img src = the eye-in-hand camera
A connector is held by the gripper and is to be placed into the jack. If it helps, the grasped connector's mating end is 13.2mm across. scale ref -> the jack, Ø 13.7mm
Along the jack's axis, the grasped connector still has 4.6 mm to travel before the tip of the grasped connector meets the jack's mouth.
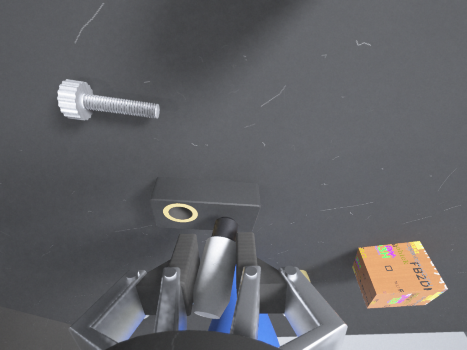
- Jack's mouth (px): (180, 213)
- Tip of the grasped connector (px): (227, 221)
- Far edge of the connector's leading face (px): (226, 224)
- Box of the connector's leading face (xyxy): [219, 216, 235, 225]
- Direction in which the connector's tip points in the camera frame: [0.18, -0.74, 0.65]
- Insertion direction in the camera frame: [0.00, -0.74, 0.67]
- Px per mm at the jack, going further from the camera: 0.9
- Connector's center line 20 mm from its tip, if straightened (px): (226, 256)
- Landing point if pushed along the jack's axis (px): (227, 214)
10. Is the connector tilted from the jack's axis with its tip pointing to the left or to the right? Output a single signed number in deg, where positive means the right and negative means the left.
10.1
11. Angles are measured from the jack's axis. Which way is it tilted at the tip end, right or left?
right
